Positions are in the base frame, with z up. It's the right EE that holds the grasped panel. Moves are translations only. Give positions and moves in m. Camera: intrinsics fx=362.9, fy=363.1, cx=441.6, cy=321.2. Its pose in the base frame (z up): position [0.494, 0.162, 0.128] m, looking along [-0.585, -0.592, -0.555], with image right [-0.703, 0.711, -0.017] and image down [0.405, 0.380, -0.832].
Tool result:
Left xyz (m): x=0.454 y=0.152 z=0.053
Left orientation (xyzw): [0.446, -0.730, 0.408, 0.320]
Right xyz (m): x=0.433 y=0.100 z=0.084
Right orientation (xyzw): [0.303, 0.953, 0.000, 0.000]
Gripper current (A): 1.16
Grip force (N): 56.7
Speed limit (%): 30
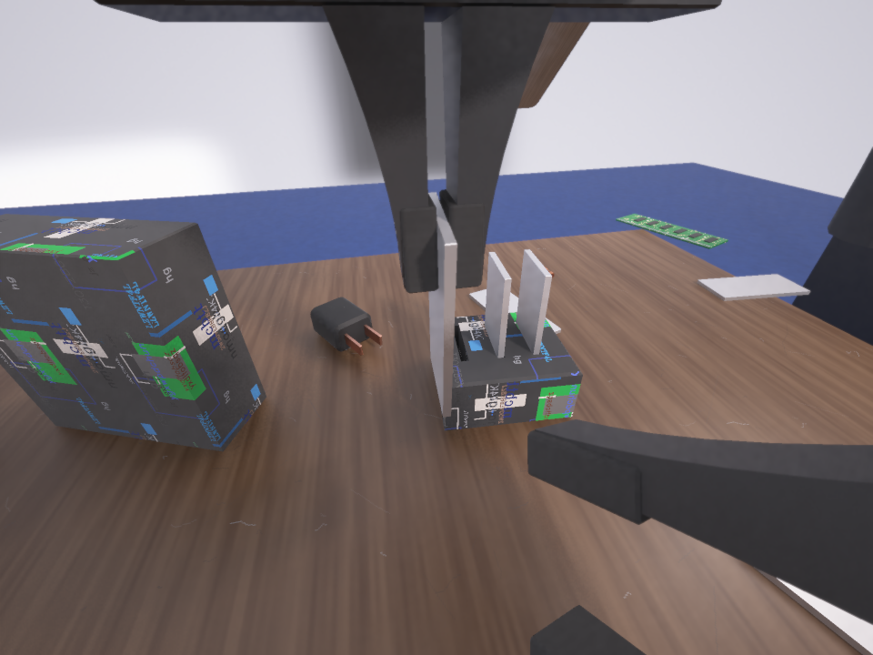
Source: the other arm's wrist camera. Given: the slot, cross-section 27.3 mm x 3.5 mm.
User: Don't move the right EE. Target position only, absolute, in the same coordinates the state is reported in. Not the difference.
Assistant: x=0.433 y=0.100 z=0.084
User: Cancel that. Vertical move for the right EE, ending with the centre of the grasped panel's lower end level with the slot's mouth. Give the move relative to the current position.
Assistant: x=0.000 y=0.000 z=-0.012
